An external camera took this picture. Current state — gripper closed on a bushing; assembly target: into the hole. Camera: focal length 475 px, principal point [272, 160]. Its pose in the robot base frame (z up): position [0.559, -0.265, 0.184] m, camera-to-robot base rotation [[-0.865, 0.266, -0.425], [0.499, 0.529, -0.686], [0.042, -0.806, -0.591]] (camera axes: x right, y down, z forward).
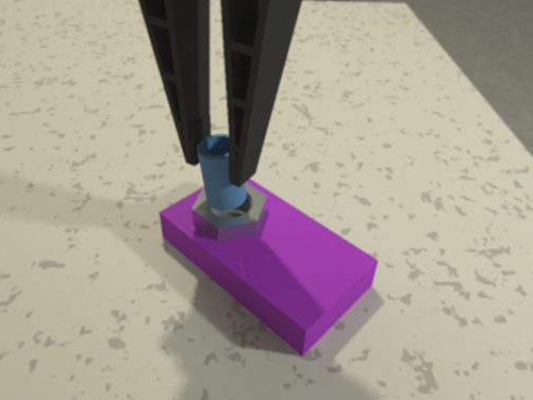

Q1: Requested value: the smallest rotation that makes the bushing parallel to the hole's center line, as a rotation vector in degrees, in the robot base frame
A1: [-1, -6, 0]
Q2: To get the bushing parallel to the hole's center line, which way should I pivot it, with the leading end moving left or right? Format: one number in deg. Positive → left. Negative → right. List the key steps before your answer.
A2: Leading end at [226, 196]
30 mm back along its center line: [219, 148]
If it were straight, that would be at [225, 146]
The difference has a component of 6.4 px left
At about 2.2 px/mm, that's 6.4 / 2.2 = 2.9 mm
Its top leans asin(2.9 / 30) = 6° that way, so its leading end points right
Final answer: 6
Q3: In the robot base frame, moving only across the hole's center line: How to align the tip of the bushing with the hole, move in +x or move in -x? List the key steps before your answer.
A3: Move right ≈ 1.8 mm, along [-0.91, 0.42, 0.00]
Move away from the camera ≈ -1.5 mm, along [-0.42, -0.91, 0.00]
x: 1.8 × -0.91 + -1.5 × -0.42 = -1.0 mm
Final answer: -x
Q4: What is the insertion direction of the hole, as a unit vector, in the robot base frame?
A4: [0.00, 0.00, -1.00]
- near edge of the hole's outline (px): [230, 216]
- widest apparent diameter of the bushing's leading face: 40 px
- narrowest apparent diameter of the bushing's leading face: 27 px
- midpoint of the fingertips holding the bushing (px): [220, 168]
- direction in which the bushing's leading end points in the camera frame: [0.05, 0.78, 0.62]
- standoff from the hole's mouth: 2.4 mm
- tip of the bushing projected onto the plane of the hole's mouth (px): [226, 200]
